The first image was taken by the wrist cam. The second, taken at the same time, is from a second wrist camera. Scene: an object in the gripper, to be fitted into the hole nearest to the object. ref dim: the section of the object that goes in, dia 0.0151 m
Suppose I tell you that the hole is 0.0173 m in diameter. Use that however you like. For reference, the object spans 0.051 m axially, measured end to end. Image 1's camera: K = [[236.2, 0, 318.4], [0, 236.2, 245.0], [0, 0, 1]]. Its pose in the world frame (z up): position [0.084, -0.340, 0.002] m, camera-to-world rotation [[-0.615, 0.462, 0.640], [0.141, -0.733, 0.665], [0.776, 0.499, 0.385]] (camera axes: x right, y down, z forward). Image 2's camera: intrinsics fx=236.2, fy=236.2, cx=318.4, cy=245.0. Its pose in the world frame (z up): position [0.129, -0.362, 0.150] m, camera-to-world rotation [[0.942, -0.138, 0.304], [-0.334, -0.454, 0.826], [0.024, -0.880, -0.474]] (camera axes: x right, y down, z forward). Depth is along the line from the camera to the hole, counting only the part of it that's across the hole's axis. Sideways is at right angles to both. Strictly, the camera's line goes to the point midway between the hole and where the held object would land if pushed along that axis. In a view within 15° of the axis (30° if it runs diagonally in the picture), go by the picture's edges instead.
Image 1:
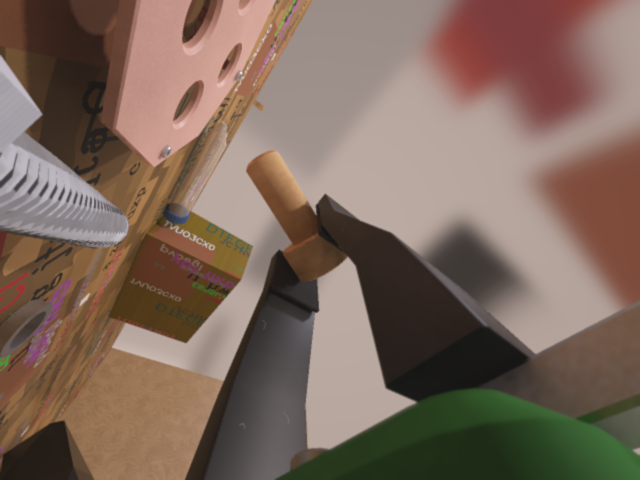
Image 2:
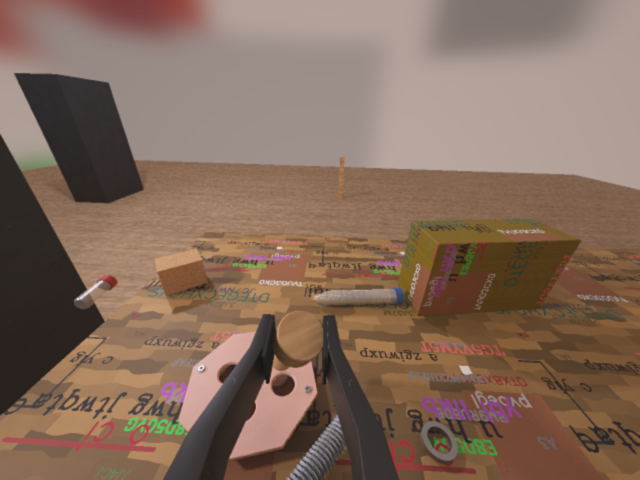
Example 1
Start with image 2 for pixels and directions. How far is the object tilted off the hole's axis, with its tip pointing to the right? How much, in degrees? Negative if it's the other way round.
-13

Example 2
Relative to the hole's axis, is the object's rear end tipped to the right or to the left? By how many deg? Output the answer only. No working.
13° right

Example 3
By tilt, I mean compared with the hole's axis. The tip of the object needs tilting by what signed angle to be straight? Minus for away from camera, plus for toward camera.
+24°

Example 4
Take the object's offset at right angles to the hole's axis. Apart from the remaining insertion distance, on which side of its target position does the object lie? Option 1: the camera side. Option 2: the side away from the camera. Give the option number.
1
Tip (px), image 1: (260, 159)
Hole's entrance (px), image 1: (188, 105)
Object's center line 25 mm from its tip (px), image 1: (293, 212)
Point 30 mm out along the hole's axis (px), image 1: (261, 159)
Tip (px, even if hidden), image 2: (281, 359)
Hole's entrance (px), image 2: (283, 383)
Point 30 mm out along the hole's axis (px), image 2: (281, 357)
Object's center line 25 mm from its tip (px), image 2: (290, 348)
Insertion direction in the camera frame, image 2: [-0.02, 0.88, 0.47]
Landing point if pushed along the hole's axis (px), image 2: (283, 385)
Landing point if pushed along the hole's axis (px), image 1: (187, 105)
